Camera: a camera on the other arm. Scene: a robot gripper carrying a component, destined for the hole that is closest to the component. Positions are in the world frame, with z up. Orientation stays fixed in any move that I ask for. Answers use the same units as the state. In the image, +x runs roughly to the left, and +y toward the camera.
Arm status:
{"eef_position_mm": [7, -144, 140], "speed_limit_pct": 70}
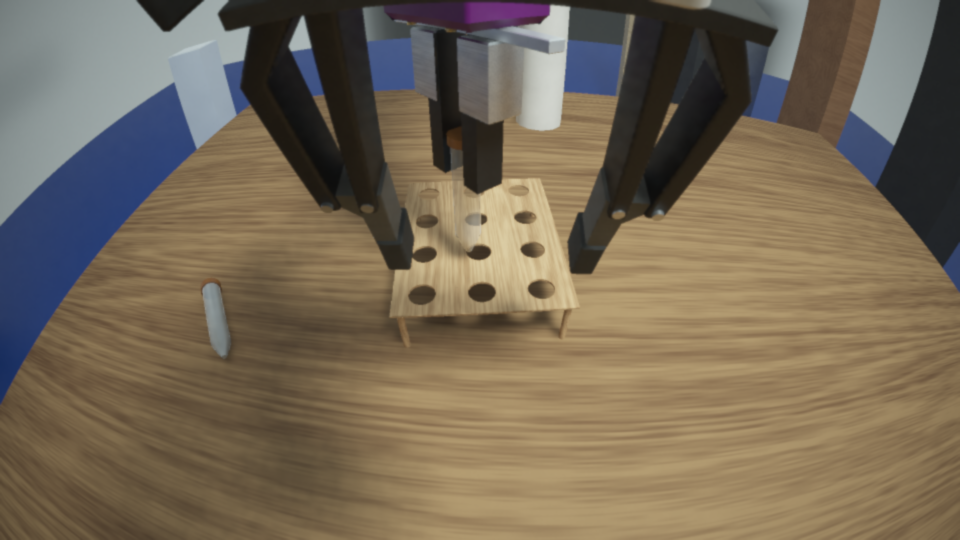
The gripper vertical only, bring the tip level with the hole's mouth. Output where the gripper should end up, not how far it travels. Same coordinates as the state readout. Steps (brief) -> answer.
Now at [7, -144, 140]
Move by [0, 0, -11]
x: 7 + 0 = 7
y: -144 + 0 = -144
z: 140 - 11 = 129
Final answer: [7, -144, 129]
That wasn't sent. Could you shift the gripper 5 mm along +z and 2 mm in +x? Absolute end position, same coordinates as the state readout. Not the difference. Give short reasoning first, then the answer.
Now at [7, -144, 140]
Move by [2, 0, 5]
x: 7 + 2 = 9
y: -144 + 0 = -144
z: 140 + 5 = 145
Final answer: [9, -144, 145]
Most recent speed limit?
70%
